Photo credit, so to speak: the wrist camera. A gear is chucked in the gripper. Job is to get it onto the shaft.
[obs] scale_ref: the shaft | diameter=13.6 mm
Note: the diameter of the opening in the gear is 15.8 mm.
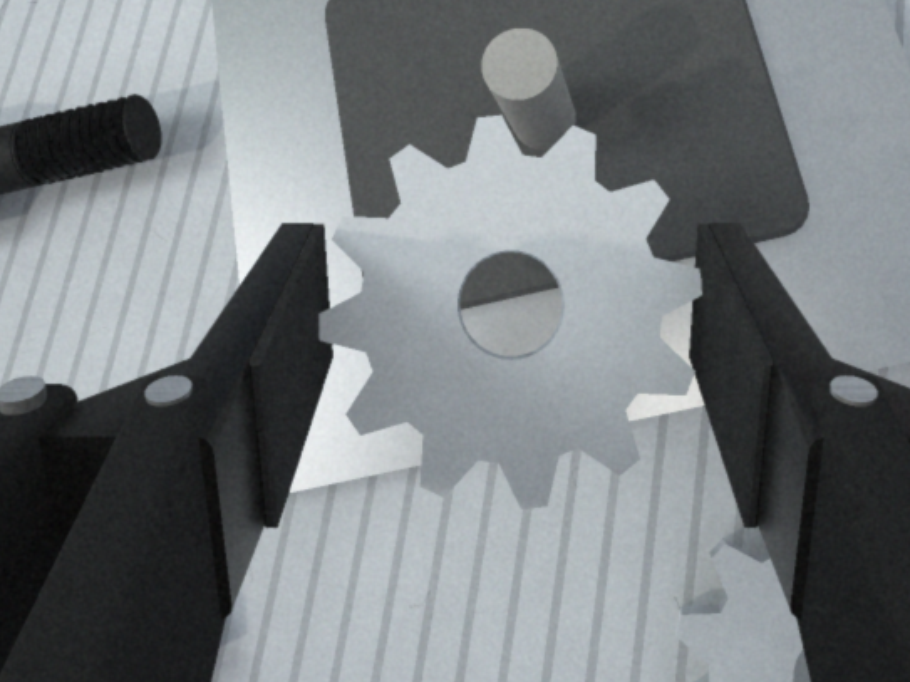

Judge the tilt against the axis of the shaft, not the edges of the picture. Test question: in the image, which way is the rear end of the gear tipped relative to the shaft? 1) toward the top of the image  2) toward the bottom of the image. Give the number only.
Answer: 2
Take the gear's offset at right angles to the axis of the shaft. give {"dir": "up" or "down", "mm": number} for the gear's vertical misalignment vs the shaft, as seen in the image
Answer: {"dir": "down", "mm": 42.6}
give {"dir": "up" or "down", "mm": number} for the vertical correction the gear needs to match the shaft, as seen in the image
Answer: {"dir": "up", "mm": 42.6}
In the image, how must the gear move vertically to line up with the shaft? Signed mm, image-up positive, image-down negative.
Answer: +42.6 mm
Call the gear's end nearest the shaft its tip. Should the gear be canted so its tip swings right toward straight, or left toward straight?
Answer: Right
